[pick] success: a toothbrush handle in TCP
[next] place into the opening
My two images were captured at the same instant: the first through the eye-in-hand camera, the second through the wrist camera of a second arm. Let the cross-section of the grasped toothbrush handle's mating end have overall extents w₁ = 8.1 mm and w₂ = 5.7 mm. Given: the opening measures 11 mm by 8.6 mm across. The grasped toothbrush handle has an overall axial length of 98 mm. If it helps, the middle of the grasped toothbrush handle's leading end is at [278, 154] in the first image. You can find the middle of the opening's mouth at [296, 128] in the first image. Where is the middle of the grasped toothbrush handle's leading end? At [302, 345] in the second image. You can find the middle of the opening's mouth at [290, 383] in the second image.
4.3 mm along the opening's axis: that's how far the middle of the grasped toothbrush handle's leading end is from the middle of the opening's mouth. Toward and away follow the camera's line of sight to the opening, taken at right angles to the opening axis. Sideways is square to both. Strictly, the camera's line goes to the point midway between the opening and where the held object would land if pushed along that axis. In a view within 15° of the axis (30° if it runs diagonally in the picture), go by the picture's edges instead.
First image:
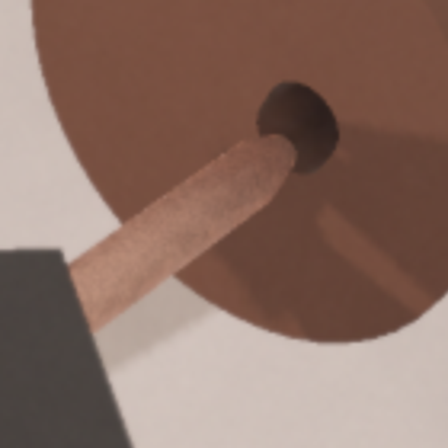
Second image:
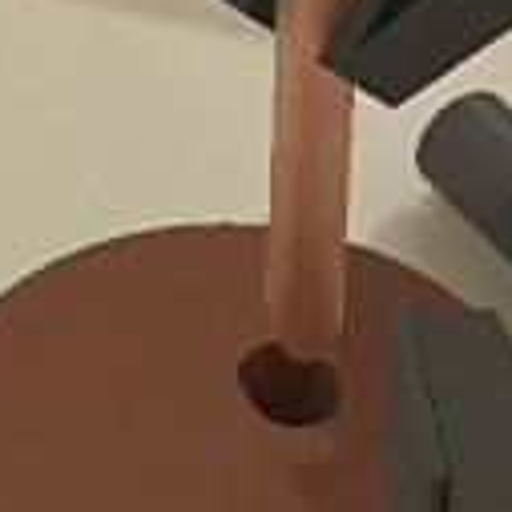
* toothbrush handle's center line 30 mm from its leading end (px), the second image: [314, 79]
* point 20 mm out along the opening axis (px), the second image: [297, 215]
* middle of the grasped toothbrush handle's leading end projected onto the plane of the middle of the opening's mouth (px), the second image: [300, 379]
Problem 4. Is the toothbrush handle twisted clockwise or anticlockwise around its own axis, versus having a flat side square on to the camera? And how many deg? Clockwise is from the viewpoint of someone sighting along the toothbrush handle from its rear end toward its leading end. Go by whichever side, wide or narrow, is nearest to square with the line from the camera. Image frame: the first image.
anticlockwise, 12°
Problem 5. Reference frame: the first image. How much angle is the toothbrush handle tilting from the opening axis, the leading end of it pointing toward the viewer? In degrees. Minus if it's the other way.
0
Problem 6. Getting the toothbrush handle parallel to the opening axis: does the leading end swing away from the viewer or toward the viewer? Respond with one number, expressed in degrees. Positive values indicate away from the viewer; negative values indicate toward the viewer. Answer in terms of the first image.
0
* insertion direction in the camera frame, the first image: [0.69, -0.36, 0.63]
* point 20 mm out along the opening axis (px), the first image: [166, 222]
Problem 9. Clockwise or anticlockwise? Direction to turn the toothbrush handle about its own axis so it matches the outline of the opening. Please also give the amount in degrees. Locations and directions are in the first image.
0°
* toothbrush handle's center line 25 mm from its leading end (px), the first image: [106, 280]
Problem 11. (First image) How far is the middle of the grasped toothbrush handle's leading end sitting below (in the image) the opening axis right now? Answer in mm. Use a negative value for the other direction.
+1.0
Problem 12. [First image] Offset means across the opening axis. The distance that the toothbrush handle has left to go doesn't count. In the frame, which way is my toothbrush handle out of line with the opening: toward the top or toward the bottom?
bottom
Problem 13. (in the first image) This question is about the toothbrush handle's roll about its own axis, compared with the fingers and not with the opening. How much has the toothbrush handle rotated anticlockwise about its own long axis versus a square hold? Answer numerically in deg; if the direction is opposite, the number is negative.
-23
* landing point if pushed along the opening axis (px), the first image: [305, 135]
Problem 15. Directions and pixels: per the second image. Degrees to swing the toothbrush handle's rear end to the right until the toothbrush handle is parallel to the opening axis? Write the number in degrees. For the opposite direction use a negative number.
0
